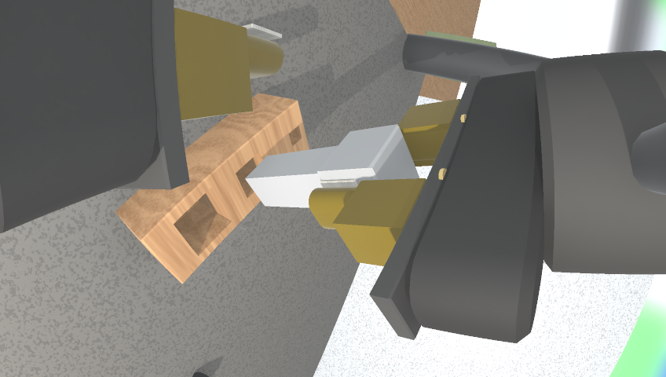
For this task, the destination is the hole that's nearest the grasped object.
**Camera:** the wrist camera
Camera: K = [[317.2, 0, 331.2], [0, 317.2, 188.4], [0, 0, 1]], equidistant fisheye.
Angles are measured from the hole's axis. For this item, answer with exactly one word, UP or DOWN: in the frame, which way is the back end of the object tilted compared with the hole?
UP
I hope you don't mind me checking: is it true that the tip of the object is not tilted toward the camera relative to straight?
Yes
